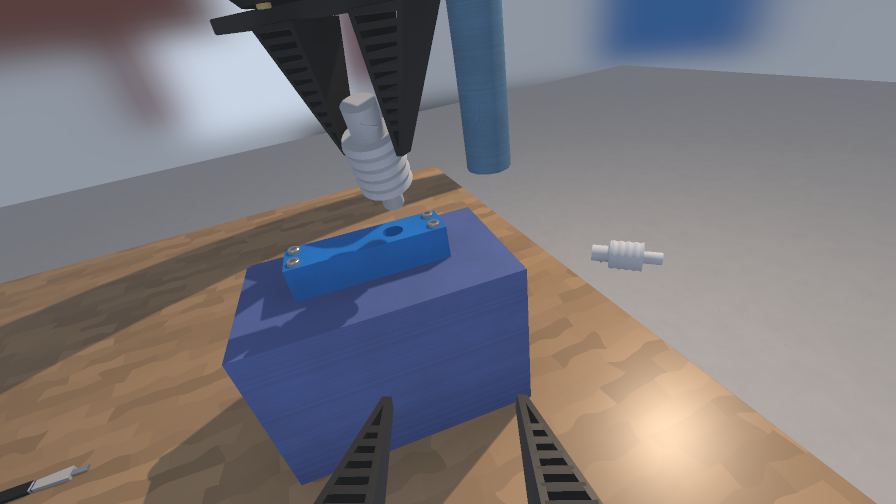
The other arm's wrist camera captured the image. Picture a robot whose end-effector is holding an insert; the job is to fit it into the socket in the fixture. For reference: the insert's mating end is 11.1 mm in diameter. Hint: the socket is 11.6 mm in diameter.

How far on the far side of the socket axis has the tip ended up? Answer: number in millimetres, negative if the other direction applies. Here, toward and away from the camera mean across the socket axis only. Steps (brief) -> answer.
Tip at [394, 203], socket at [392, 231]
Gap along the axis ≈ 17.1 mm
Pushed straight in, it lands at [400, 231]
Its miss has a component of 1.8 px to the near side
Scale that way ≈ 0.83 px/mm
Offset = 1.8 / 0.83 = 2.2 mm
So: -2.2
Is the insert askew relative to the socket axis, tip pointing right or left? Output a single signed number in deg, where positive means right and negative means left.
5
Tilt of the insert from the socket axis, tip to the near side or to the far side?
far side
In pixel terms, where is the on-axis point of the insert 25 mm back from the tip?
[380, 166]
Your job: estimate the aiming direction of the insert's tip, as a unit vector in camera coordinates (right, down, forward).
[0.14, 0.59, 0.79]
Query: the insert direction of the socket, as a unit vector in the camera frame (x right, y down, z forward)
[0.14, 0.84, 0.53]
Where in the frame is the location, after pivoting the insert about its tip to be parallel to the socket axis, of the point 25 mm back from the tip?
[383, 156]
